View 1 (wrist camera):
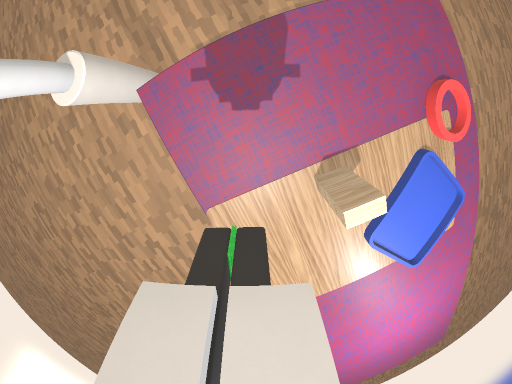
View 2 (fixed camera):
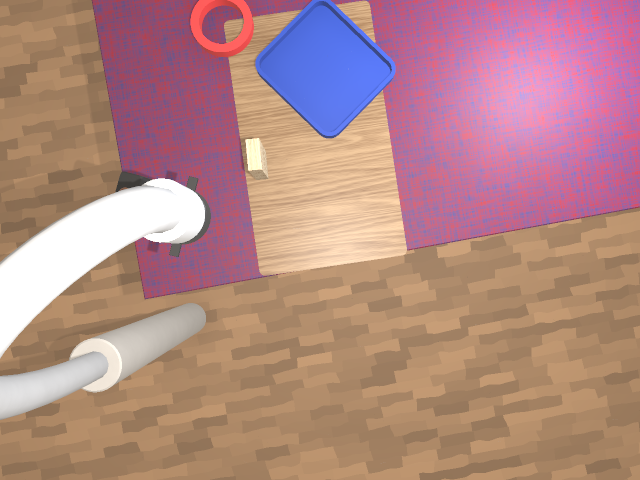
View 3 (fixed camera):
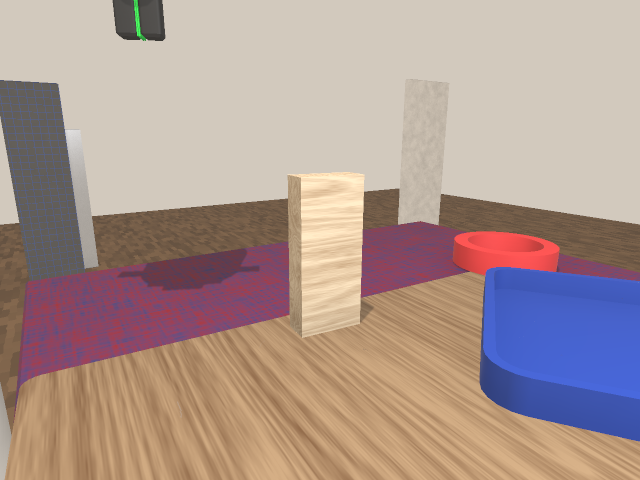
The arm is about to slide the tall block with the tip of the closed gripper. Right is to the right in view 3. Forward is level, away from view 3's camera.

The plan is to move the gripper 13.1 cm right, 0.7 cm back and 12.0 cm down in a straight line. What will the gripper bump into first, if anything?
The tall block
